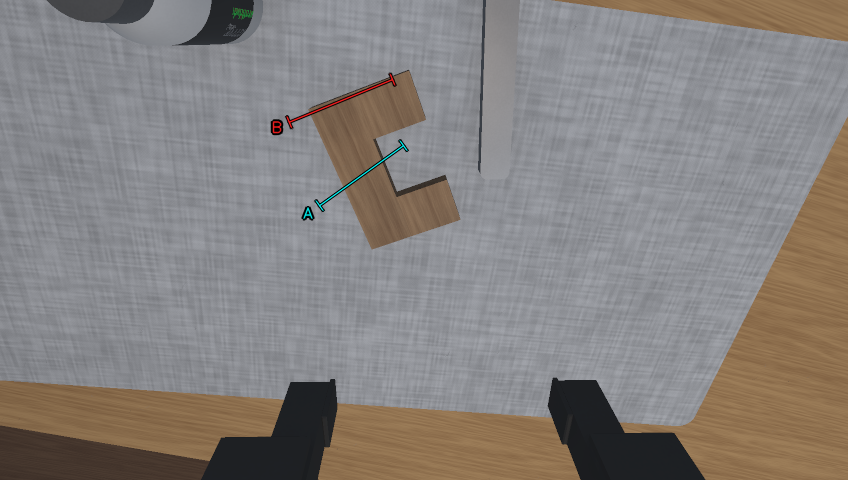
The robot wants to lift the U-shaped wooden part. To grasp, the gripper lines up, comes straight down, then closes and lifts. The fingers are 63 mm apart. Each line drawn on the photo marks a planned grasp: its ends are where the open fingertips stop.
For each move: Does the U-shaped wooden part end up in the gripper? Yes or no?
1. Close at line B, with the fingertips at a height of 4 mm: No
